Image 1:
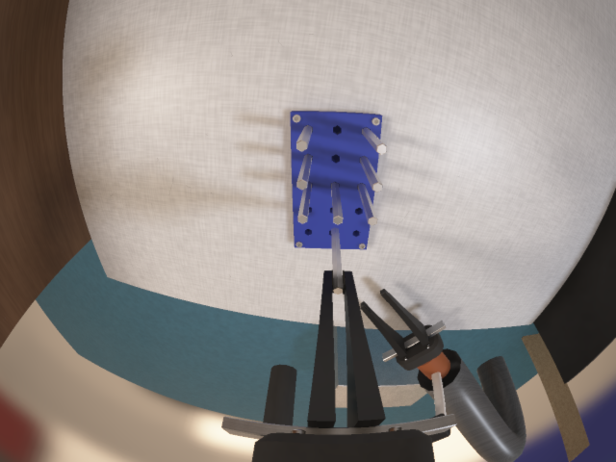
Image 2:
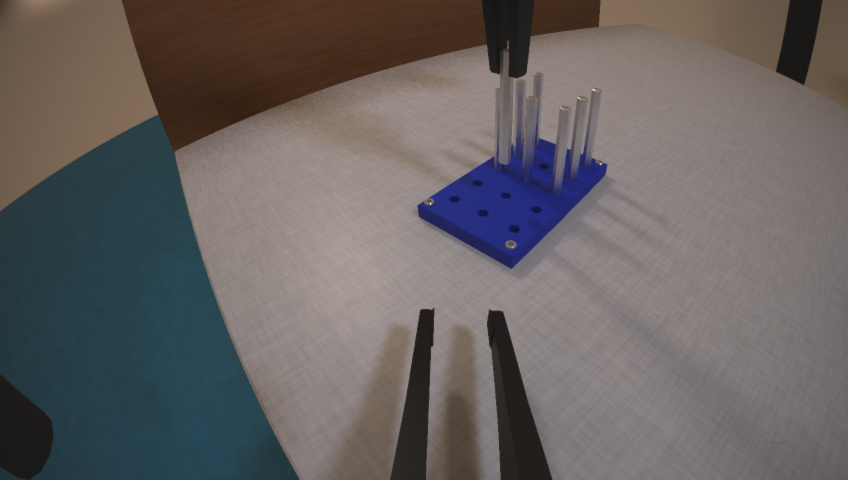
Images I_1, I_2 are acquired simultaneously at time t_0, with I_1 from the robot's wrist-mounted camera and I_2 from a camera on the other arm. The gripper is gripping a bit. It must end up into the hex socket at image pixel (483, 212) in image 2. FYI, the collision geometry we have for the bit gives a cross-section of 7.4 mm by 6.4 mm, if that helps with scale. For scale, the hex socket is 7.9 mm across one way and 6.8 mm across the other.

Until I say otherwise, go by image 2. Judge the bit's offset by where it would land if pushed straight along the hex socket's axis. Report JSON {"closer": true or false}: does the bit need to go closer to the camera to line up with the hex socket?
{"closer": true}
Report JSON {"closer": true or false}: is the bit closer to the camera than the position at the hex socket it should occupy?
{"closer": false}
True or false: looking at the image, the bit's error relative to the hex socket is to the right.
True
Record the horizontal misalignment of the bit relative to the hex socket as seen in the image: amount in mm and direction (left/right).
12.4 mm right
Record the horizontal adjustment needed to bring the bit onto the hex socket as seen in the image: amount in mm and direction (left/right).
12.4 mm left
